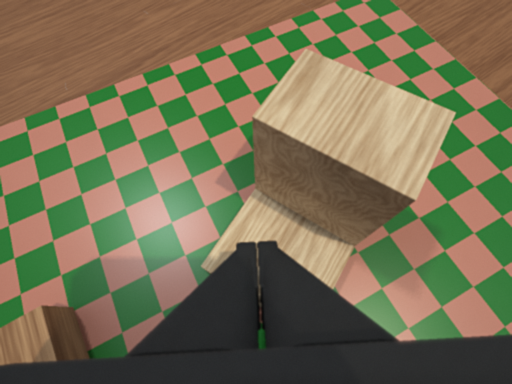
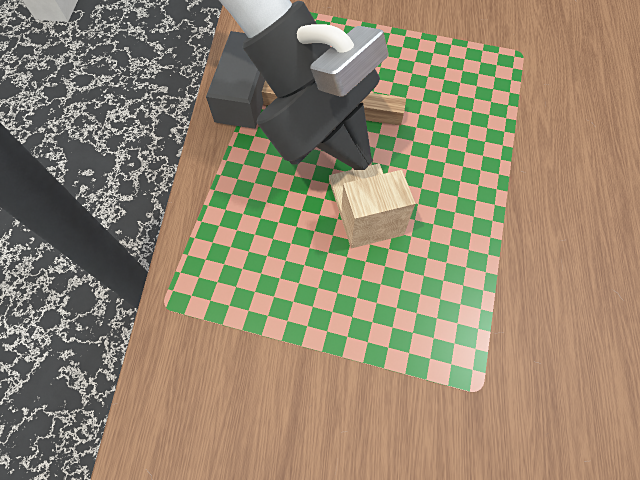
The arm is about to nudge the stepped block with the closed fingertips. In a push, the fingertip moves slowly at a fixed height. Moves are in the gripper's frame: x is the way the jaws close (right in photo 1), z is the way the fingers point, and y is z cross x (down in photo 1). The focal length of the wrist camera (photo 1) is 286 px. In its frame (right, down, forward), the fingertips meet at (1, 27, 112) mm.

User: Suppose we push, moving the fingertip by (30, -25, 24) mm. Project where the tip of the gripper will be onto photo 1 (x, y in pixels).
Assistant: (321, 176)

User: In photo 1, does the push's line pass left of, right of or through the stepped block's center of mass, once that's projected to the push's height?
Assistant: Through it

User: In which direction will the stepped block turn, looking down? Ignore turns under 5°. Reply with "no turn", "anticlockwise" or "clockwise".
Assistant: no turn

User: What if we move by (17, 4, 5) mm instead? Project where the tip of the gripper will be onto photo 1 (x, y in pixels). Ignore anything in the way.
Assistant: (298, 259)

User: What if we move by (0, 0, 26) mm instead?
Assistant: (256, 229)

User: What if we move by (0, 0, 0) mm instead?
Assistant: (257, 260)

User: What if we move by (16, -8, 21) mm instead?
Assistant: (292, 215)
